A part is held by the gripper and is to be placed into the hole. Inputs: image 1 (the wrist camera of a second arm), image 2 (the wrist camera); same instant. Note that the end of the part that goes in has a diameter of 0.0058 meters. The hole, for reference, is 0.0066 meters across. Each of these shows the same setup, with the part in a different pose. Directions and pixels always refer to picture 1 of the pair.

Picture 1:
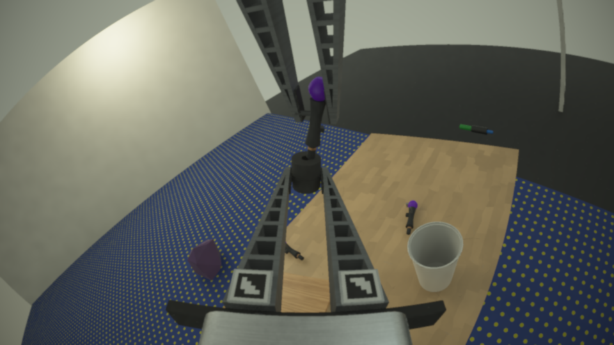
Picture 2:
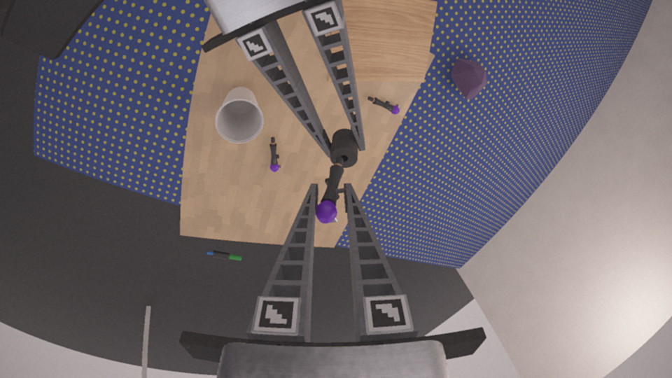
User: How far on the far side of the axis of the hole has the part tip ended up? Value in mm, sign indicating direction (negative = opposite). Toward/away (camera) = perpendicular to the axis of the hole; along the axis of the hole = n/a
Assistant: -0.3

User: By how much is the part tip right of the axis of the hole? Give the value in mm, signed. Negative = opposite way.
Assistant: 3.2

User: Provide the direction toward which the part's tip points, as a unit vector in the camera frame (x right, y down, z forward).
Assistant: [-0.11, 0.82, 0.56]

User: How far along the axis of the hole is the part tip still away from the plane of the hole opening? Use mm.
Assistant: 0.5 mm

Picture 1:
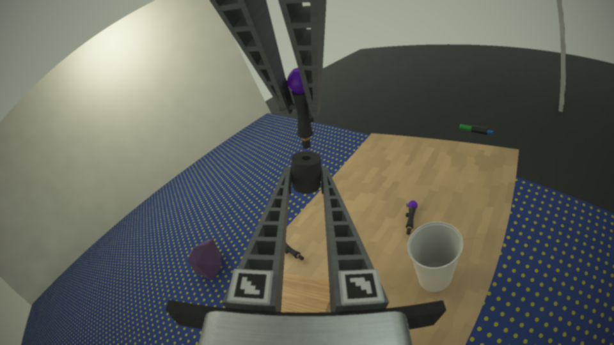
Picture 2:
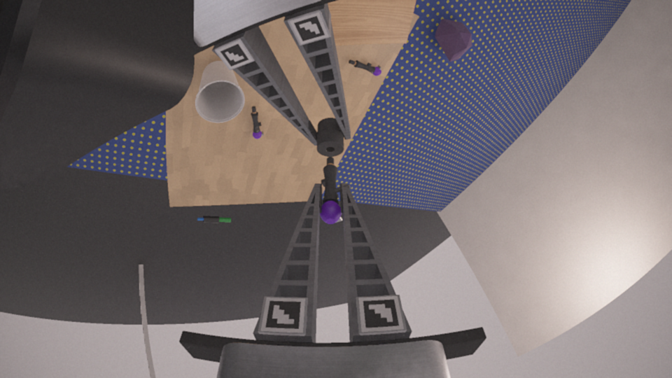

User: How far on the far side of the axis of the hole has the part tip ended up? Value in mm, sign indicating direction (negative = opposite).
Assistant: 0.4

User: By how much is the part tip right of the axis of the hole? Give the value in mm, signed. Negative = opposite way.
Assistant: 0.2

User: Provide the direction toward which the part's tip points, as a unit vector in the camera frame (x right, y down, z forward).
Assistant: [0.08, 0.70, 0.71]

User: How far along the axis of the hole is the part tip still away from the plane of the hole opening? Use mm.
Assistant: 8.7 mm

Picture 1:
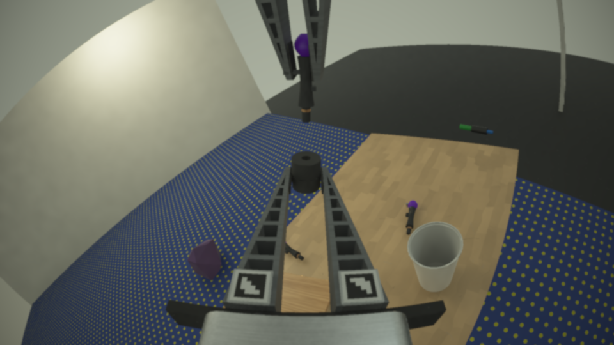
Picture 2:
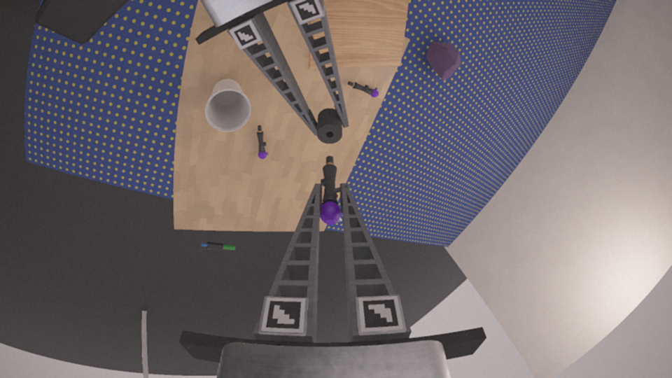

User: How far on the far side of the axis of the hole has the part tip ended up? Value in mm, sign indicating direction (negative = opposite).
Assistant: 0.0

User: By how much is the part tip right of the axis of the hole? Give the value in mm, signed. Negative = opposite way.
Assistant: 0.0

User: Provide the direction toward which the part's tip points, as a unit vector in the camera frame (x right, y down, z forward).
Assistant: [0.00, 0.85, 0.53]

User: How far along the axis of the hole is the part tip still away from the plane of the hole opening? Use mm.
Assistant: 27.0 mm
